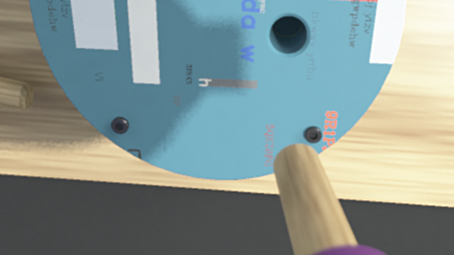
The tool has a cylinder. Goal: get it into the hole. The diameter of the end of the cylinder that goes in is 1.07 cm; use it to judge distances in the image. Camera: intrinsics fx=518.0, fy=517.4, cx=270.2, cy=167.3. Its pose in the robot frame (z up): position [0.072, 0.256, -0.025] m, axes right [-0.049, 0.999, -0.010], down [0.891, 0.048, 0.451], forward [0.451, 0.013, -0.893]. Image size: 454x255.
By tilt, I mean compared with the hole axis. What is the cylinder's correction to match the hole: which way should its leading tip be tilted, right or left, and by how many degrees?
Right, 7 degrees

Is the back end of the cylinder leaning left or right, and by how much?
Right, 7°

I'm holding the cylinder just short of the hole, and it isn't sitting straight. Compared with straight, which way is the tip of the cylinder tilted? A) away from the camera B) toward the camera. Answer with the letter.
B

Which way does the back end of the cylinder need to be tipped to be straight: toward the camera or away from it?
The back end needs to be tipped toward the camera.

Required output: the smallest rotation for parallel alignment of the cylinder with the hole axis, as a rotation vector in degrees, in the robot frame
[7, -1, 0]

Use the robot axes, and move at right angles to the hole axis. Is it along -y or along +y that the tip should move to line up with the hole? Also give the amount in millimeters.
1.4 mm -y

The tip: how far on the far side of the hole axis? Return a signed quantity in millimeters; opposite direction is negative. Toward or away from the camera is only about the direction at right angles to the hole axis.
15.7

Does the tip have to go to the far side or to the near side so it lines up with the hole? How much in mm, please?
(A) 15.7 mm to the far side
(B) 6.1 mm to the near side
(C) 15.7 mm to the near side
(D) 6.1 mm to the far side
C

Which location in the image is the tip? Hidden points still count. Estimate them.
(295, 161)

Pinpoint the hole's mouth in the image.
(288, 35)

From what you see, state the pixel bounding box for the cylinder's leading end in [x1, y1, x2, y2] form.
[279, 147, 311, 176]

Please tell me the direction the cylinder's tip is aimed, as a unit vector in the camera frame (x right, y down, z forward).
[-0.11, -0.46, 0.88]

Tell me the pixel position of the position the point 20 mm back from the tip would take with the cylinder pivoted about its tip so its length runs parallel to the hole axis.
(298, 207)

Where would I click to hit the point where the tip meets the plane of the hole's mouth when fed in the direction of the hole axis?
(289, 84)
